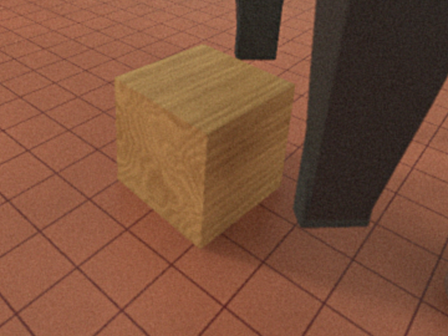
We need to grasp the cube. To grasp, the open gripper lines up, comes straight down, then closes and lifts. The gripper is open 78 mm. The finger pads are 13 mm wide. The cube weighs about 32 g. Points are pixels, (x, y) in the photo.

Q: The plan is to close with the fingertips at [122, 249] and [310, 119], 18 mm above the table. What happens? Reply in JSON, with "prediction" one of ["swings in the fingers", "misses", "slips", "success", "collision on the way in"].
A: {"prediction": "success"}
